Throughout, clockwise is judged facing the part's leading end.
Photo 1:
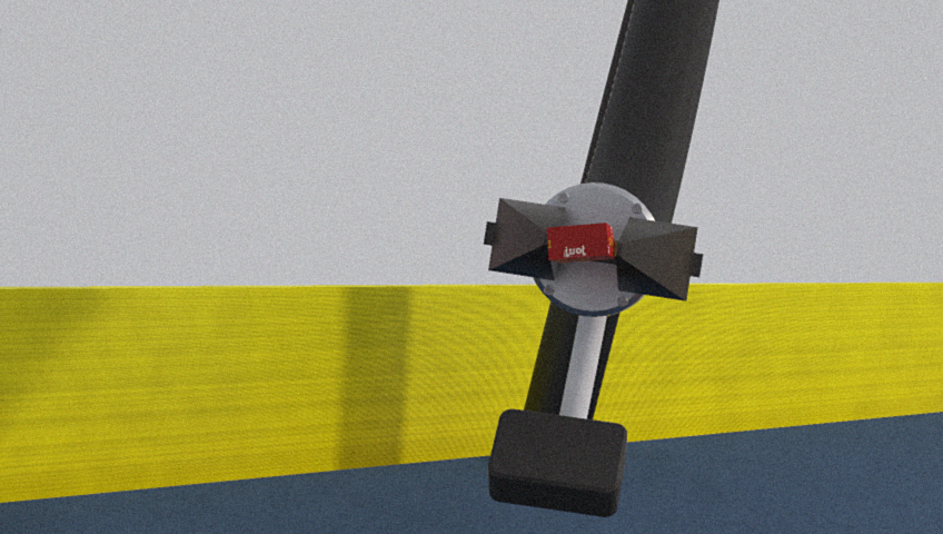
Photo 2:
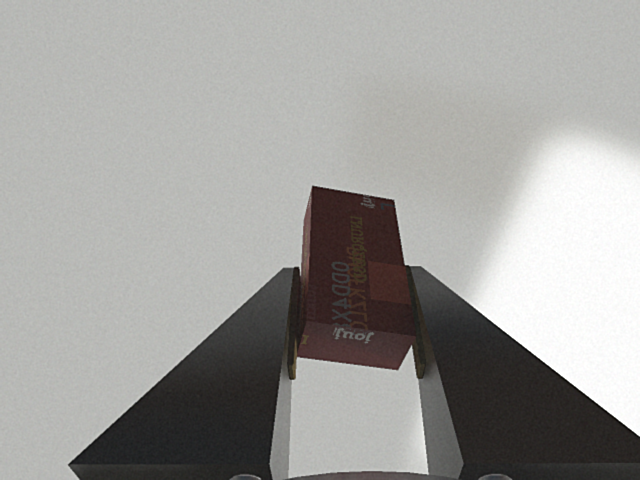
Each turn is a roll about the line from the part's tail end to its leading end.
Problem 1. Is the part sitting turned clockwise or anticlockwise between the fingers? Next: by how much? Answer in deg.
13.3° anticlockwise
